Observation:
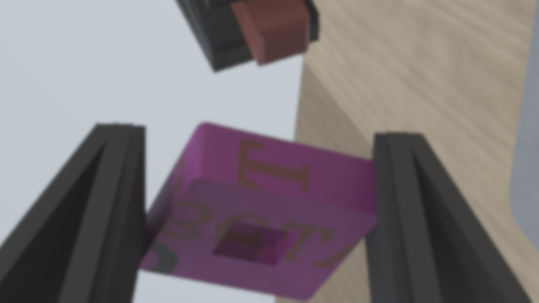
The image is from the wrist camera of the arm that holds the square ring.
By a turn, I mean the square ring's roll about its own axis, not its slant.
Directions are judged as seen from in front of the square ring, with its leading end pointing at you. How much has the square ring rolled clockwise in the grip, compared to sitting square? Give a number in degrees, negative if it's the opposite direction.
-19

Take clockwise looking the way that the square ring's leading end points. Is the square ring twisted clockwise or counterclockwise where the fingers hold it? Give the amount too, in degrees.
19 degrees clockwise
